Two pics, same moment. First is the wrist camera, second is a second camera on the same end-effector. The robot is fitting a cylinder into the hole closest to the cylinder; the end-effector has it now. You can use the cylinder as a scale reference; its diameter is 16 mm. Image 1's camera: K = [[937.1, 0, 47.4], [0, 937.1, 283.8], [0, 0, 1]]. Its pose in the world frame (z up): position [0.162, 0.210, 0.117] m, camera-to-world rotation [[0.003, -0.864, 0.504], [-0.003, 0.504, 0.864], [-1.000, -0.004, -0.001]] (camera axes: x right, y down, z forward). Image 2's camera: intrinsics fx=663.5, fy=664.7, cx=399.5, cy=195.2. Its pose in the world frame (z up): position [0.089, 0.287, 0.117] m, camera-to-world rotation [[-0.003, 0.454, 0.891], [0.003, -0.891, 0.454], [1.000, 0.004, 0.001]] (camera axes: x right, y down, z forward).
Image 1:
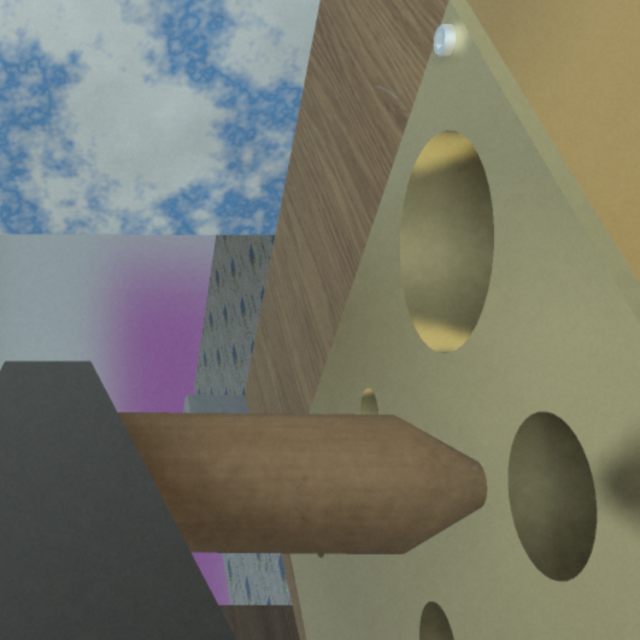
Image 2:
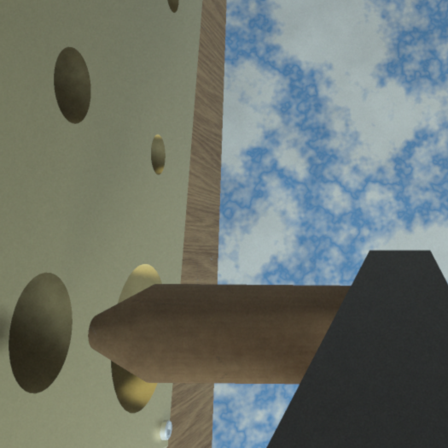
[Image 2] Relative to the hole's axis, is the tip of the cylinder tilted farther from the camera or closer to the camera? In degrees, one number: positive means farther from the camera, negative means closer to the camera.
0
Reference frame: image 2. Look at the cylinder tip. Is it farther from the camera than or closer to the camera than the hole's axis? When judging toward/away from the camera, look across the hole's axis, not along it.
farther
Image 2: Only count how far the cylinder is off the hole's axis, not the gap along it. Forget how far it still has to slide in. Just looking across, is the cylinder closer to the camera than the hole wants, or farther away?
farther away
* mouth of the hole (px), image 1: x=548, y=494
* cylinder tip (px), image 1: x=476, y=484
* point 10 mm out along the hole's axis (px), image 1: x=462, y=494
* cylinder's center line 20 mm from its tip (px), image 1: x=306, y=482
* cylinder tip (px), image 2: x=95, y=331
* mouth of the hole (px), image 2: x=43, y=331
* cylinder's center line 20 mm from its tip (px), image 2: x=216, y=333
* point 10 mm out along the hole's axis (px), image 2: x=104, y=332
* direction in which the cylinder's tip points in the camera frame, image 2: [-1.00, -0.01, 0.00]
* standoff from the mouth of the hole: 7.9 mm
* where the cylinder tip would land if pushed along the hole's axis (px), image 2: x=47, y=331
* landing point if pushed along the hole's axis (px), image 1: x=543, y=484
